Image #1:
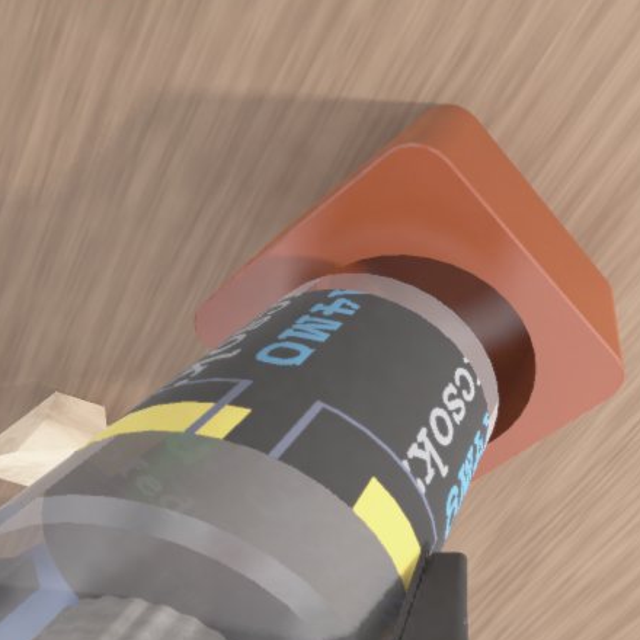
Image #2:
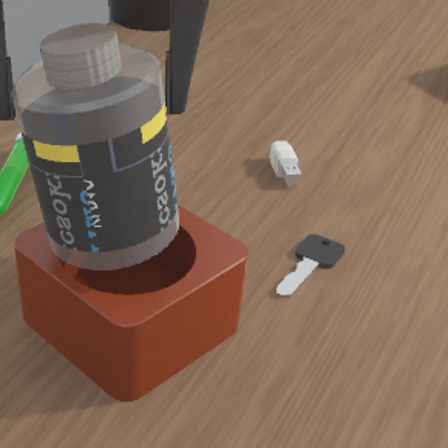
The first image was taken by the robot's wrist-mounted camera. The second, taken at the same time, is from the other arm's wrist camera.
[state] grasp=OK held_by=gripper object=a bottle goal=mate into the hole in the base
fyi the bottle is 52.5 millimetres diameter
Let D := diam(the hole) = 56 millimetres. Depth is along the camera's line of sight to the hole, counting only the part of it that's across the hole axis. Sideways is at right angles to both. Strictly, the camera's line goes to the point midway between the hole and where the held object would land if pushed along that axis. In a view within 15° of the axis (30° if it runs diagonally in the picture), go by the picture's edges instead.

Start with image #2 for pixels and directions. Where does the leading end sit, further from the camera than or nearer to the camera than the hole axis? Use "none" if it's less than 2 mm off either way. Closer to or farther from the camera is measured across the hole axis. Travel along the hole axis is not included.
none
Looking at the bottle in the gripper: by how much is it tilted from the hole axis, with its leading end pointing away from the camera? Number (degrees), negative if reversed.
-2
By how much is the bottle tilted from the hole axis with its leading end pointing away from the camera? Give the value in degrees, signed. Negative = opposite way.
-2
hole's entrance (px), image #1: (414, 366)
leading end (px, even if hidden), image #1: (383, 380)
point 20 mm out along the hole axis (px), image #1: (394, 420)
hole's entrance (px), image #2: (127, 249)
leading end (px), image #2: (114, 233)
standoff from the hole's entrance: 7.7 mm
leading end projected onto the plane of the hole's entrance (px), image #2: (114, 248)
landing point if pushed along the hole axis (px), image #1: (391, 361)
